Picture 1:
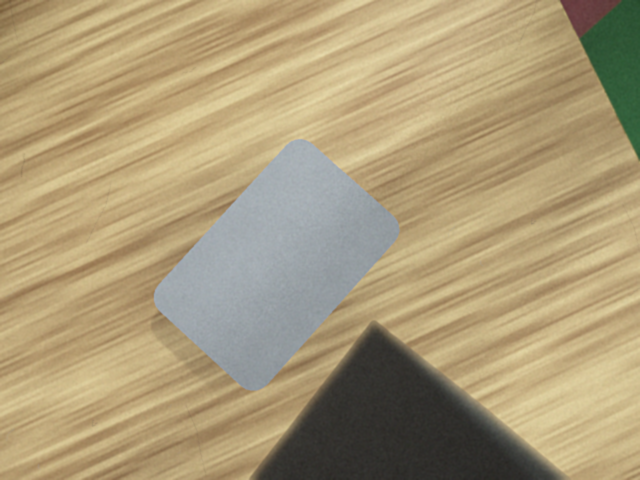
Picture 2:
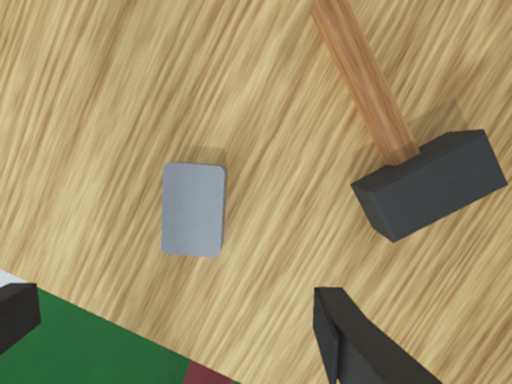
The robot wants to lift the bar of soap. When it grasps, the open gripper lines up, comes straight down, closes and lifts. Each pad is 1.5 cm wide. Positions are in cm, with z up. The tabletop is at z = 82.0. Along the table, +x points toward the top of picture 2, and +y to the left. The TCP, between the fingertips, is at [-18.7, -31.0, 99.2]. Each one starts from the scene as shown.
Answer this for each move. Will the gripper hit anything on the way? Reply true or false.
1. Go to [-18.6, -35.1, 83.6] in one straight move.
true
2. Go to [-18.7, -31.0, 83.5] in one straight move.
true
